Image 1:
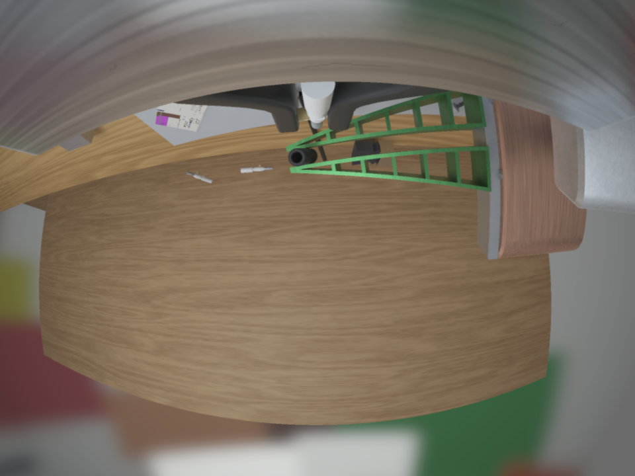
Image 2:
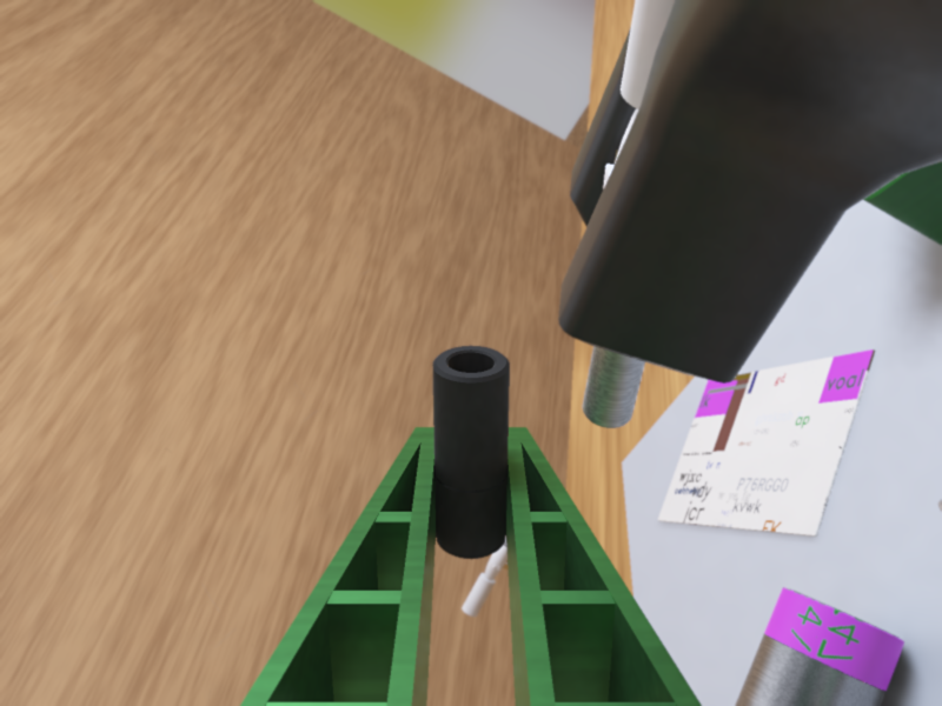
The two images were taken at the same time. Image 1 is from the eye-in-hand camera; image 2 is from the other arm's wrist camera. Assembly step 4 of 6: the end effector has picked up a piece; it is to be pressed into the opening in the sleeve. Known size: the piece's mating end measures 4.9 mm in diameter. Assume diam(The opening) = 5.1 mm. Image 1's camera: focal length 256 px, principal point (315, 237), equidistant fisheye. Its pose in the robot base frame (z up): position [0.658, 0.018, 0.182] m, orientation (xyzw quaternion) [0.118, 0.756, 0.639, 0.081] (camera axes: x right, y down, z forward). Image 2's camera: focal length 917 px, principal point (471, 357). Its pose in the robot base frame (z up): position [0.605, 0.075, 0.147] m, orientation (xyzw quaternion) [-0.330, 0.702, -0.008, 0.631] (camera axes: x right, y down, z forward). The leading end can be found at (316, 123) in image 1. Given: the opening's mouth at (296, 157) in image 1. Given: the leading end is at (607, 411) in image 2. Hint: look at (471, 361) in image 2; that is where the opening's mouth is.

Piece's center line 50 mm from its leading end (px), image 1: (317, 85)
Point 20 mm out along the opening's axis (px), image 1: (280, 159)
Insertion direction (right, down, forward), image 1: [0.24, -0.33, 0.92]
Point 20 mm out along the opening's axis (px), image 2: (471, 180)
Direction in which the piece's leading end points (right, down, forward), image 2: [-0.06, 0.75, 0.66]
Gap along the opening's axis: 0.0007 m
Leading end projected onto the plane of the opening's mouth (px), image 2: (606, 417)
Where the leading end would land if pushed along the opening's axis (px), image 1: (317, 123)
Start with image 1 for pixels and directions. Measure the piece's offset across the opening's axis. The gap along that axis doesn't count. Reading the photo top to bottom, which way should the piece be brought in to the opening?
Toward the bottom
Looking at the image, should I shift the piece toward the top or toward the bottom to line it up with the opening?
Shift it toward the bottom of the image.
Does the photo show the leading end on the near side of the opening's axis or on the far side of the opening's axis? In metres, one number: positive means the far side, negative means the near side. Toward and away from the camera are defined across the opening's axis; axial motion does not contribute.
-0.0075
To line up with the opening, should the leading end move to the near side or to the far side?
Far side
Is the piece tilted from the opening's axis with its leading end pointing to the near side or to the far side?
Far side
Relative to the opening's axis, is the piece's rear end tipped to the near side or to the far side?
Near side
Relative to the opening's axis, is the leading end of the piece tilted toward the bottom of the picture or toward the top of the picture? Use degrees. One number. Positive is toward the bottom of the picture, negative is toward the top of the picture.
7
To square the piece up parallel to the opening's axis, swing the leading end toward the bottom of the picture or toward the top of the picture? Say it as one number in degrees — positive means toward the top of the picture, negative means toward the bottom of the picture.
7
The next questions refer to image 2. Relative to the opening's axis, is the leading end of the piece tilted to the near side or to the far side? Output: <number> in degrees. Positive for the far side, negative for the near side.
14
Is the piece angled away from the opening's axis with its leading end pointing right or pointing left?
Left
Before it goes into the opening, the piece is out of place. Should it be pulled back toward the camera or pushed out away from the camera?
Pushed out
